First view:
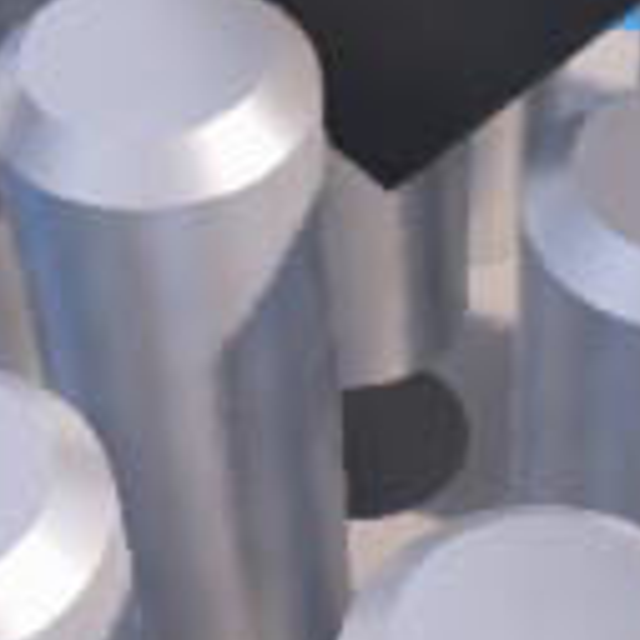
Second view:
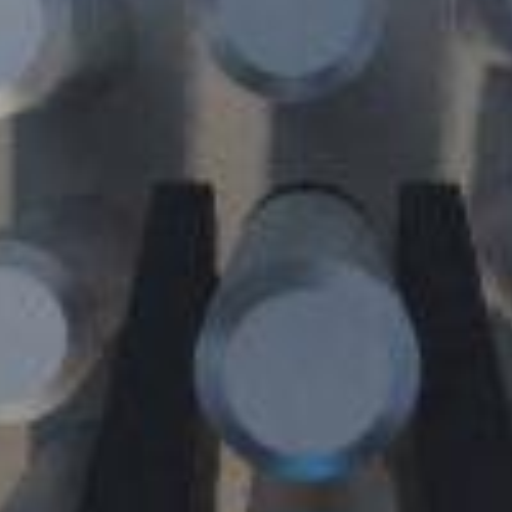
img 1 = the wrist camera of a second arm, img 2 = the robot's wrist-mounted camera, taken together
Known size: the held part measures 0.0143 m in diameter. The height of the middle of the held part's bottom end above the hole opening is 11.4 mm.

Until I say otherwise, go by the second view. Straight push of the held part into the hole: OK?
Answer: Yes. It's lined up and straight, so push it straight in.
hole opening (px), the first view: (360, 434)
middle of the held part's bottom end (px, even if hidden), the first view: (353, 319)
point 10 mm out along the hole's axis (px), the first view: (355, 334)
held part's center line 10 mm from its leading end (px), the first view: (348, 204)
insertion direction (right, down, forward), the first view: [0.02, 0.55, 0.84]
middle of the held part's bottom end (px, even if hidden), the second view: (307, 262)
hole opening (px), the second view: (307, 252)
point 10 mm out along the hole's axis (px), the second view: (307, 262)
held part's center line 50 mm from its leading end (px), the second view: (307, 335)
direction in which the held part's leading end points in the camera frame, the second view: [0.00, -0.15, 0.99]
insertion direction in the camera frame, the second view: [0.00, -0.15, 0.99]
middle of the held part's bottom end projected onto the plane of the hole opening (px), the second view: (307, 251)
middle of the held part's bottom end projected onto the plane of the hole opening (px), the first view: (359, 434)
